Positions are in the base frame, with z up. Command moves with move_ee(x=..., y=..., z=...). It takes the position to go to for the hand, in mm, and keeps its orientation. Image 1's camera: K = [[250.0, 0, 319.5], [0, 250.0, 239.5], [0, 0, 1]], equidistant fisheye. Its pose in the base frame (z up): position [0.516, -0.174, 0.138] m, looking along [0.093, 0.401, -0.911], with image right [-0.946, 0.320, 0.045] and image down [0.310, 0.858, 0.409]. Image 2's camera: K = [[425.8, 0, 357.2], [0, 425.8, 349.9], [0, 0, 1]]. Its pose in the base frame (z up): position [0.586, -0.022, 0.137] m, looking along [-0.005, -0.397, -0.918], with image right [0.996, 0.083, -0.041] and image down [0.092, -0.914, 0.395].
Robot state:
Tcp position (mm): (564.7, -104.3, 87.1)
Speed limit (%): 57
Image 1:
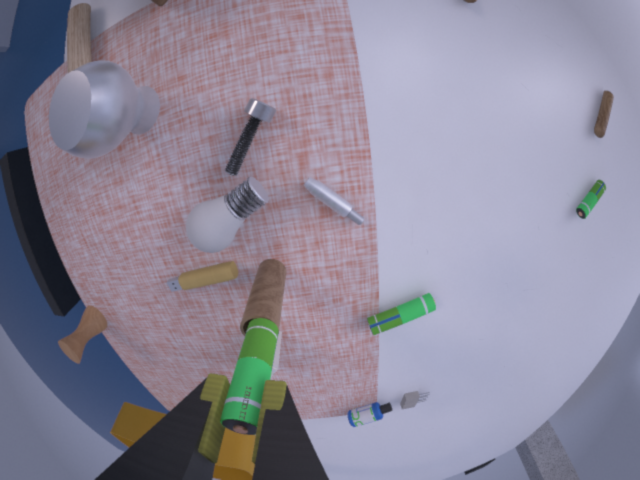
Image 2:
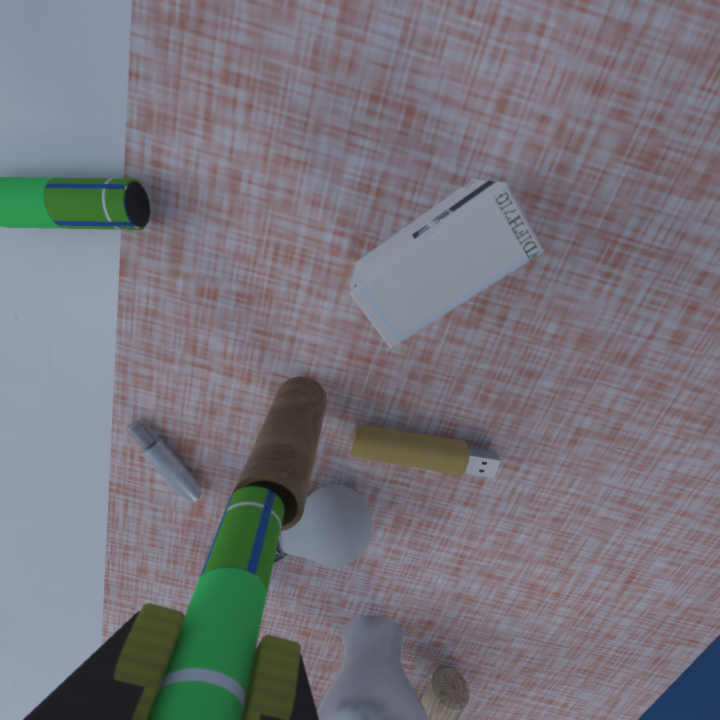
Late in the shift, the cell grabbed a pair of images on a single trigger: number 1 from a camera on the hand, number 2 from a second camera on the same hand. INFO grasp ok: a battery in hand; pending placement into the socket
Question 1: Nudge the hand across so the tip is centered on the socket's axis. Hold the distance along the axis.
move_ee(x=567.4, y=-103.7, z=87.1)

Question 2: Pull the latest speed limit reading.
57%

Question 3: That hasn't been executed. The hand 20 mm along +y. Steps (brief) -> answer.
Now at (564.7, -104.3, 87.1)
Move by (0.0, 20.0, 0.0)
x: 564.7 + 0.0 = 564.7
y: -104.3 + 20.0 = -84.3
z: 87.1 + 0.0 = 87.1
Answer: move_ee(x=564.7, y=-84.3, z=87.1)
